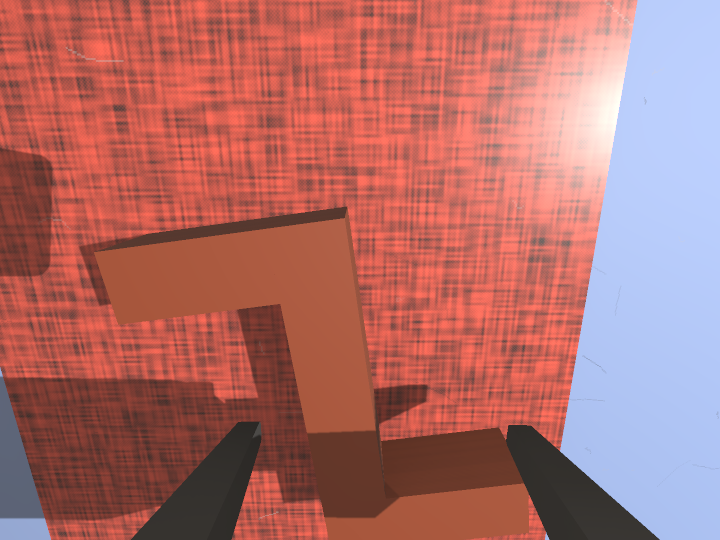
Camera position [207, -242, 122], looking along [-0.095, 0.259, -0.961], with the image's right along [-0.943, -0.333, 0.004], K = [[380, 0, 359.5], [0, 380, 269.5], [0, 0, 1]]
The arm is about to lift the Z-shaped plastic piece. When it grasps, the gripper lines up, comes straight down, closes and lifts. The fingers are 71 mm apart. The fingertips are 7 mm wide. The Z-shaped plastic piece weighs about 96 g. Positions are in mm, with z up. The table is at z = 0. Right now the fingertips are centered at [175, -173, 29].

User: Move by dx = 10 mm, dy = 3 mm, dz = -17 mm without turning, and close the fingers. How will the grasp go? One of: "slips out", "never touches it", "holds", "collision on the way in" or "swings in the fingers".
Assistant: holds

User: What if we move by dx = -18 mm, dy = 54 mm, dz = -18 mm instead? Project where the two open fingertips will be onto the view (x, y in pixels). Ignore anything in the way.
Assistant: [282, 525] and [470, 527]

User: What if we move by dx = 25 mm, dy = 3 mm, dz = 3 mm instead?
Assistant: [168, 419] and [425, 422]

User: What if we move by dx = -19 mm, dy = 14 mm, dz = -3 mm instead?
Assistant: [312, 476] and [539, 479]

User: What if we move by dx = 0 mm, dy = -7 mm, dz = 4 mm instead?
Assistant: [264, 417] and [523, 421]

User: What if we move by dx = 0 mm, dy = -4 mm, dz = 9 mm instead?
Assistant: [257, 439] and [526, 442]

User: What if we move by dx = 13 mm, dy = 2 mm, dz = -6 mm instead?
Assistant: [223, 408] and [459, 411]

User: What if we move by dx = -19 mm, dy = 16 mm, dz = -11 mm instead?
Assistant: [311, 462] and [525, 464]
